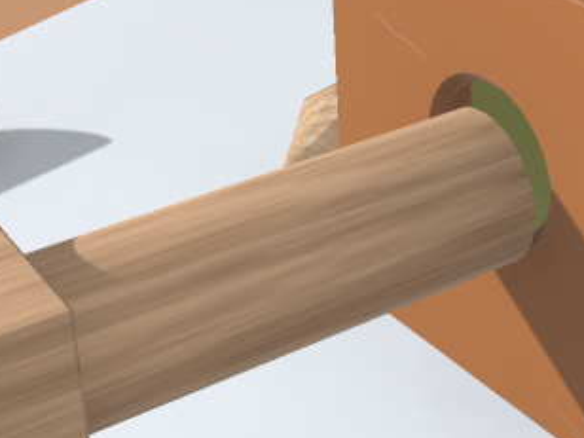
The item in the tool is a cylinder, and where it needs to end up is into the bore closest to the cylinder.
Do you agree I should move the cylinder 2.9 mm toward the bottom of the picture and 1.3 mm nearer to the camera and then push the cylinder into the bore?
Not yet. That move goes the wrong way. Swing the cylinder's rear end 3° toward the bottom of the picture and 3° nearer to the camera, pivoting on its tip. Shift the cylinder 2.9 mm toward the top of the picture and 1.3 mm nearer to the camera. Then push it straight in.
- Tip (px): (485,185)
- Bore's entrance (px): (487,162)
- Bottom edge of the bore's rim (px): (521,238)
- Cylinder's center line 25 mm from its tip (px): (335,241)
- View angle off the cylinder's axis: 59°
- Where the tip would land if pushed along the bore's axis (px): (491,182)
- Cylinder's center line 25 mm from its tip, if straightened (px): (342,249)
